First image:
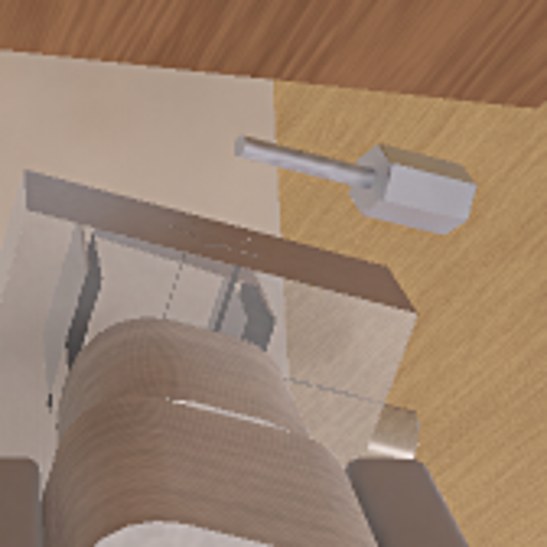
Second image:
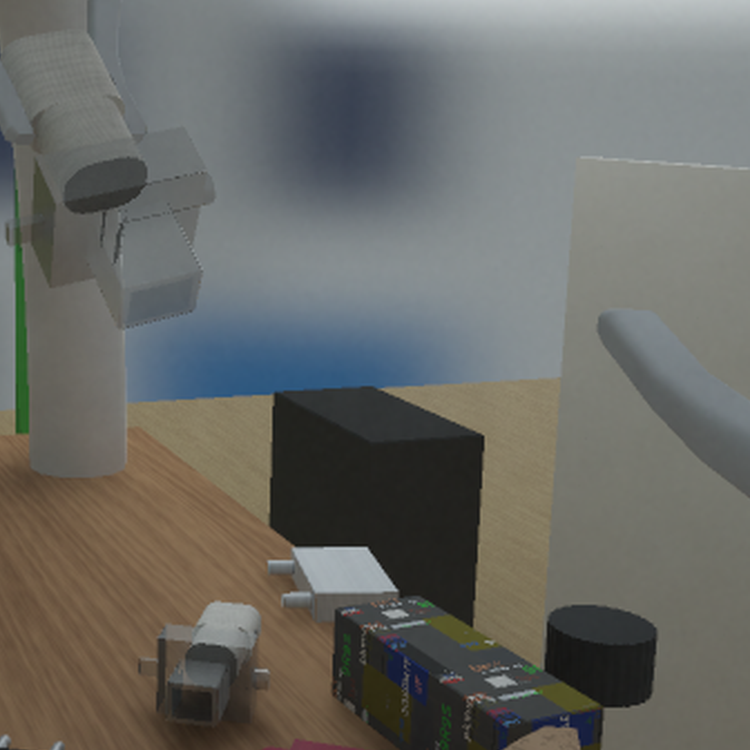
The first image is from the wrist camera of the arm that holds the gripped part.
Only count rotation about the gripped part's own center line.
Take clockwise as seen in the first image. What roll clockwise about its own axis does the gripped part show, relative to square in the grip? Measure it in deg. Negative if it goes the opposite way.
15
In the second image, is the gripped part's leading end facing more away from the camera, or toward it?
Toward
